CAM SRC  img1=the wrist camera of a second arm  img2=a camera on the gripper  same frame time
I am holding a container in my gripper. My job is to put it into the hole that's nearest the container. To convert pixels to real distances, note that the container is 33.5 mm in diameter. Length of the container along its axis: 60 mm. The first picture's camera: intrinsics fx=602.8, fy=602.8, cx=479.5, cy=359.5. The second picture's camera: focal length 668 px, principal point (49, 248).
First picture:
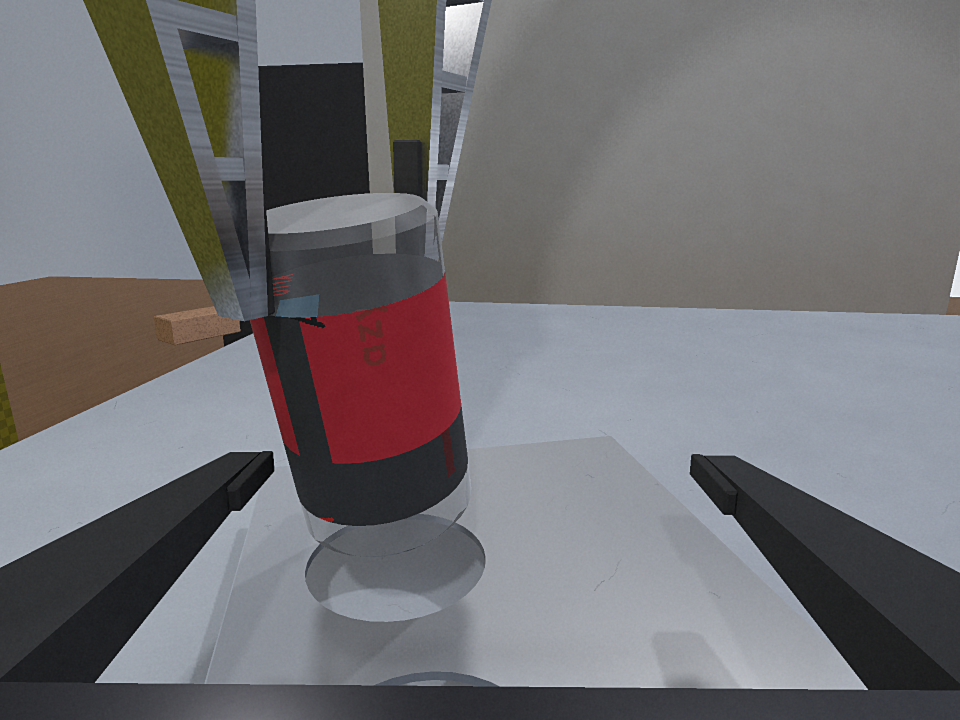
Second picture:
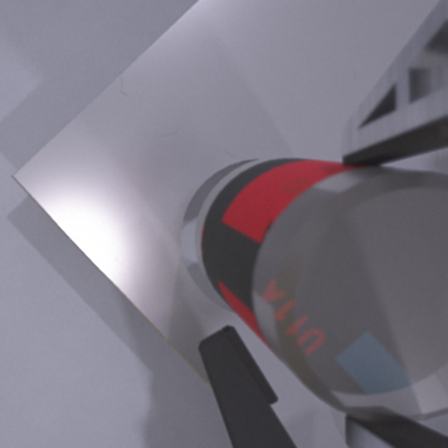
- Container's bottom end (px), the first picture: (390, 504)
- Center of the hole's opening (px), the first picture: (396, 559)
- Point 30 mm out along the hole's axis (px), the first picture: (390, 426)
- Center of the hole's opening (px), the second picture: (260, 238)
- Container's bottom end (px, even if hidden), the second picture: (271, 235)
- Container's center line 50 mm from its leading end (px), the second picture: (377, 287)
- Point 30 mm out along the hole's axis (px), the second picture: (306, 234)
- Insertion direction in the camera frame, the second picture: [0.03, 0.01, 1.00]
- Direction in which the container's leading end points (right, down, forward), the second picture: [0.03, -0.17, 0.99]
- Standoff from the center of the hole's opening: 12.4 mm
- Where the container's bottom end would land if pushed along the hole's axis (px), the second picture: (255, 237)
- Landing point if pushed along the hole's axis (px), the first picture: (393, 557)
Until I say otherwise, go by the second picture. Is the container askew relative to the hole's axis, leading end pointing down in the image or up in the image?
Up
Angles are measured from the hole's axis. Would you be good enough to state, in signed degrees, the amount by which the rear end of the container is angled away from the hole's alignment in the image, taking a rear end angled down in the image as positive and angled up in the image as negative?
+10°
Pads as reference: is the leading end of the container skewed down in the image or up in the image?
Up
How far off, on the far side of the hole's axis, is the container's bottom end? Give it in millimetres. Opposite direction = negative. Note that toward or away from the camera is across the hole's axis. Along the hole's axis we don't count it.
-1.2
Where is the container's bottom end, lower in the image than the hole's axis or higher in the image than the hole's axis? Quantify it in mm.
Higher, 0.4 mm
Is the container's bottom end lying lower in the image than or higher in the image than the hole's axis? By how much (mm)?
Higher, 0.4 mm
